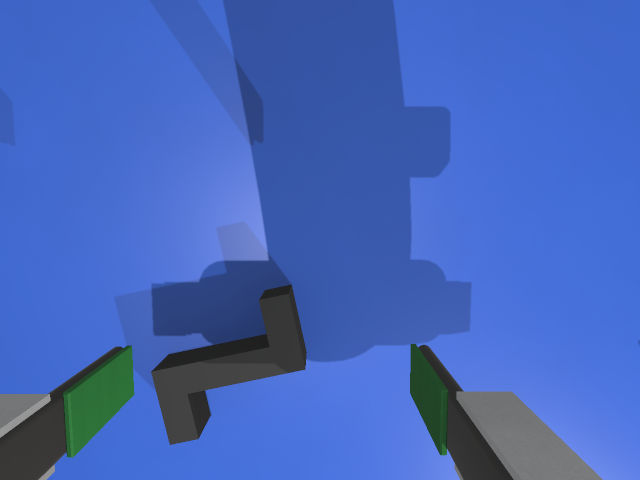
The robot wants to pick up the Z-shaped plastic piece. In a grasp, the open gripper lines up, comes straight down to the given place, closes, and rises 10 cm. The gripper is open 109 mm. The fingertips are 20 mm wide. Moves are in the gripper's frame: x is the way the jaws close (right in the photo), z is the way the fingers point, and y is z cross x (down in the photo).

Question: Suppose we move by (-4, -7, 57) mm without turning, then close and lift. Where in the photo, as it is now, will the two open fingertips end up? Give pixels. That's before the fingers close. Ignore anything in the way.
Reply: (174, 313) and (379, 312)

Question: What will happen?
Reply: It's held firmly, and lifts cleanly.

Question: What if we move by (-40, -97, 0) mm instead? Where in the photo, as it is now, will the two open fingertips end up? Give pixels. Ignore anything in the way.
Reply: (14, 118) and (306, 117)

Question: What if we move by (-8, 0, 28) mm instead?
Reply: (144, 345) and (379, 343)

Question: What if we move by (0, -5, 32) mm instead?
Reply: (164, 332) and (394, 331)

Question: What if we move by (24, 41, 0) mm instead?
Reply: (198, 467) and (468, 465)
